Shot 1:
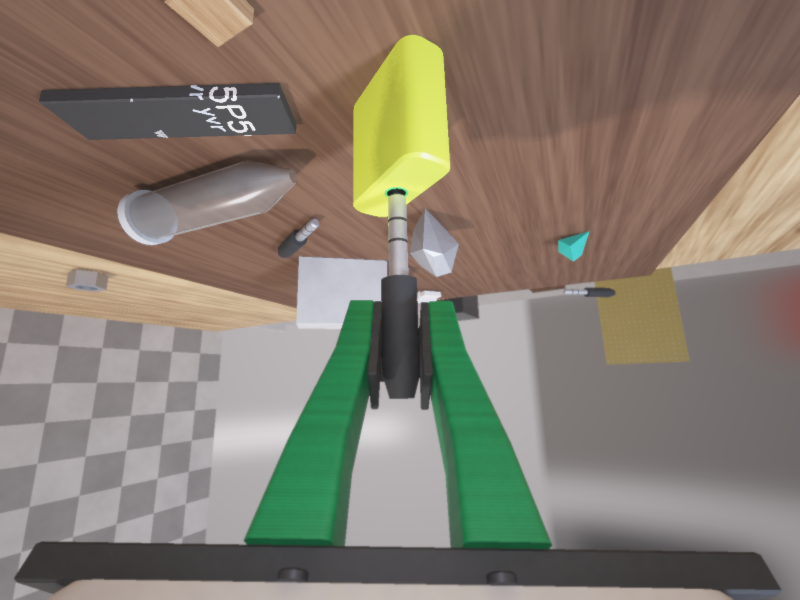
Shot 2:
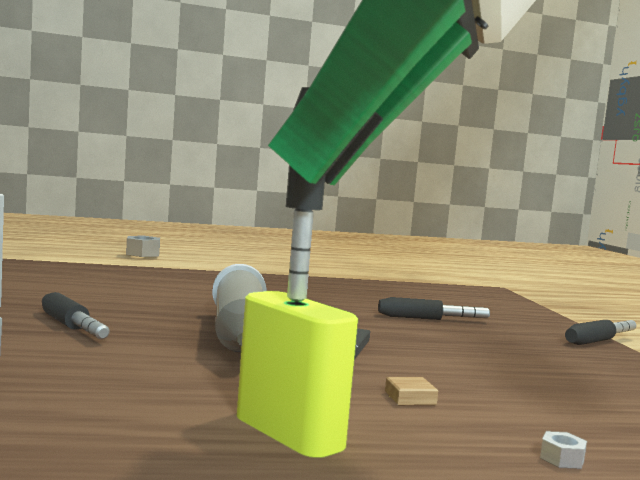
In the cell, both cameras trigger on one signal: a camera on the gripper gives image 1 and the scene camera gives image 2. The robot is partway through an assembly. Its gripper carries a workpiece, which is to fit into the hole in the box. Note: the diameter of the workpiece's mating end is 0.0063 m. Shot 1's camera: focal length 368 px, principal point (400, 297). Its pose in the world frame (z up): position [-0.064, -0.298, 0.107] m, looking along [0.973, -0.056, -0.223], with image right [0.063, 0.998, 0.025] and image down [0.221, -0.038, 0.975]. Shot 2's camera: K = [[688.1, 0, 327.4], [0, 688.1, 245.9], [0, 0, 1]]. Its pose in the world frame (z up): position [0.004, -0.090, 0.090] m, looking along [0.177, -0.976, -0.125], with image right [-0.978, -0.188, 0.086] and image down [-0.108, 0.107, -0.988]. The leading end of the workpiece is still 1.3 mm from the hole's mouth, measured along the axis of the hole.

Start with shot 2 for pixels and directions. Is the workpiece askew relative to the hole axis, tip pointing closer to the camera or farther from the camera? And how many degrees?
0 degrees
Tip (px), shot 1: (396, 196)
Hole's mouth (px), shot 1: (396, 193)
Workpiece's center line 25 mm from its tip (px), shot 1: (398, 265)
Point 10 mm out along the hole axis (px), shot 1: (397, 219)
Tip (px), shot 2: (296, 300)
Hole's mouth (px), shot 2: (296, 303)
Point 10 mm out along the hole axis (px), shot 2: (298, 273)
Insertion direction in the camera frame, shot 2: [-0.09, 0.99, 0.13]
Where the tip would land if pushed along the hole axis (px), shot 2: (296, 303)
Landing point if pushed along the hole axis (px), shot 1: (396, 193)
